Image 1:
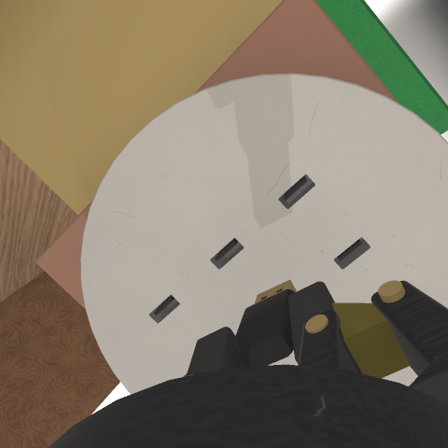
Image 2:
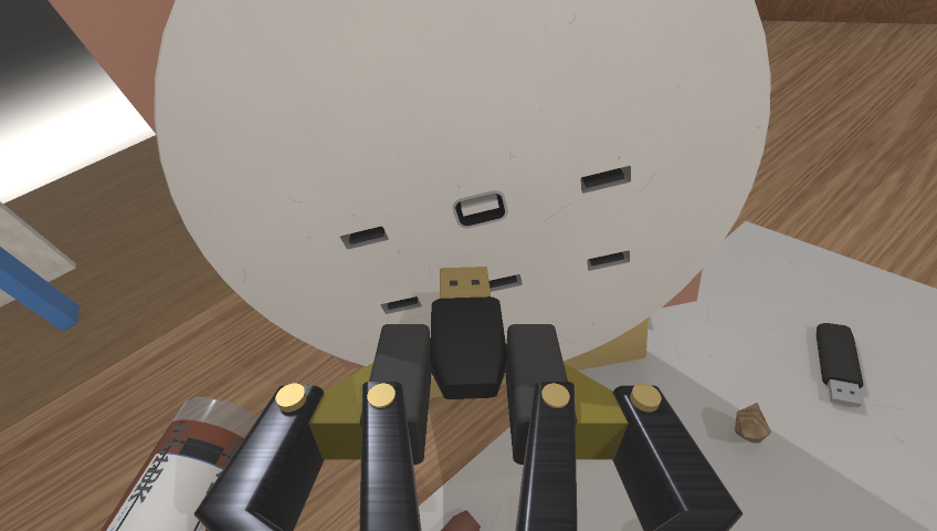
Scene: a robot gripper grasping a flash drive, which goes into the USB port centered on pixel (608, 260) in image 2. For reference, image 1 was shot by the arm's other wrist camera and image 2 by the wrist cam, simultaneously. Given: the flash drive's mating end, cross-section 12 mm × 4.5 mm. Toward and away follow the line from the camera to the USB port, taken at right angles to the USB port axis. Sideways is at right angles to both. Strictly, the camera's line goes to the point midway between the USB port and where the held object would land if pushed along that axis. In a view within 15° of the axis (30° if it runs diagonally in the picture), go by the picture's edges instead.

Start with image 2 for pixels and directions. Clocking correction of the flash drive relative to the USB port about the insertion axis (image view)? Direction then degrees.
CCW 14 deg
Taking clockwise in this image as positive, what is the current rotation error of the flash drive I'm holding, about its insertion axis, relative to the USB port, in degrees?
+14°
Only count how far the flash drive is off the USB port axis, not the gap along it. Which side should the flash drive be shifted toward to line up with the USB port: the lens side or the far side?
the far side
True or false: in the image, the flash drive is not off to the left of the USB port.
False
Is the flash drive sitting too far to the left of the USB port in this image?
Yes
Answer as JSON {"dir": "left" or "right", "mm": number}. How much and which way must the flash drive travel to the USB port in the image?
{"dir": "right", "mm": 38.8}
